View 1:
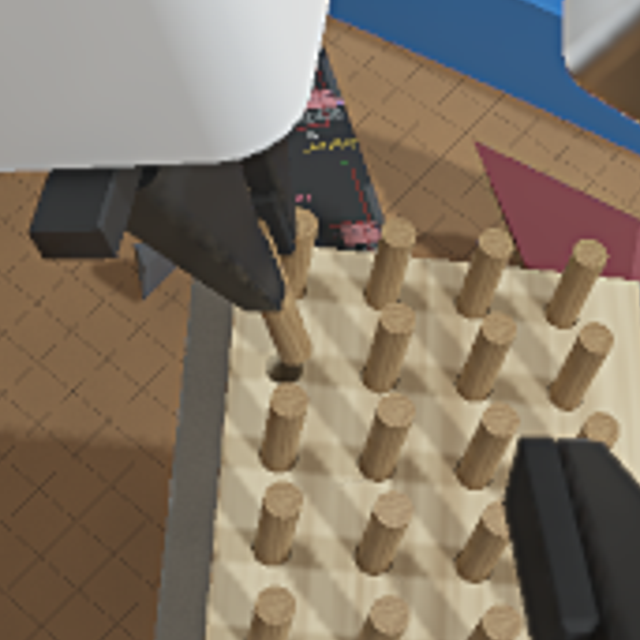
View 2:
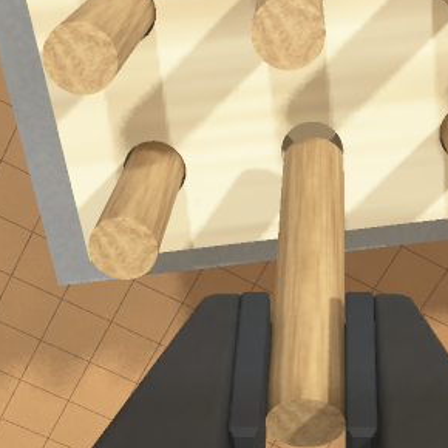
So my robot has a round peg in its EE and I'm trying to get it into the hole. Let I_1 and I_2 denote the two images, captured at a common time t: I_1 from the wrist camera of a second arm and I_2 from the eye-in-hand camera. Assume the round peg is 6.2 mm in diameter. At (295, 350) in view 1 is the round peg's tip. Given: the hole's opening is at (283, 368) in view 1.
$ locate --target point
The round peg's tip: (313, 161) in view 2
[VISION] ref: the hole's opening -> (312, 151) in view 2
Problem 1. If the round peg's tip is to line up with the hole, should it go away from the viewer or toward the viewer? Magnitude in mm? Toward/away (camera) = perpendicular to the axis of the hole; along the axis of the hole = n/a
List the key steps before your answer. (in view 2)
View 2: tip at (313, 161), hole at (312, 151)
View 1: tip at (295, 350), hole at (283, 368)
Let g be the gap along the axis, d the offset away from view 2's camera, and s the offset to the right in view 2
s ≈ 0.1 mm
In view 2 it looks 1.0 mm out along the axis: 0.32 g + 0.95 d = 1.0
In view 1 it looks 3.5 mm out along the axis: 0.49 g - 0.01 d - 0.87 s = 3.5
Solving: g = 7.3 mm, d = -1.4 mm
Answer: 1.4 mm away
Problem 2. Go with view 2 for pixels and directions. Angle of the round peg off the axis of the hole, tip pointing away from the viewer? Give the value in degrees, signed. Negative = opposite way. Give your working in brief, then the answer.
If it were straight, the round peg would be seen about 19° from end-on
It's seen about 38° from end-on
Its tail end leans 38 - 19 = 19° away from the viewer, so its tip points toward the viewer
Answer: -19
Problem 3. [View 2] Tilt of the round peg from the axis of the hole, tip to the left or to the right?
Right
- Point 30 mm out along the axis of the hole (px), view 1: (300, 278)
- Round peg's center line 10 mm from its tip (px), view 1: (282, 317)
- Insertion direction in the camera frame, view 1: [-0.03, 0.48, 0.88]
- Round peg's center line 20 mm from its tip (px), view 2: (309, 303)
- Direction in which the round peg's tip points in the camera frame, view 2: [0.00, -0.68, 0.73]
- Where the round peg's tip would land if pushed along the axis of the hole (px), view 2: (313, 139)
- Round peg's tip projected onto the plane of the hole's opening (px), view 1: (291, 370)
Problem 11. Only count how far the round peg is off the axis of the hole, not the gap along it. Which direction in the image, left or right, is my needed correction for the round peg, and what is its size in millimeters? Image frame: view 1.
Left, 1.4 mm
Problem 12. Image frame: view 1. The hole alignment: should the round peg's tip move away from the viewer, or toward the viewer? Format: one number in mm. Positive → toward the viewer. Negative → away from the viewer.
-0.1
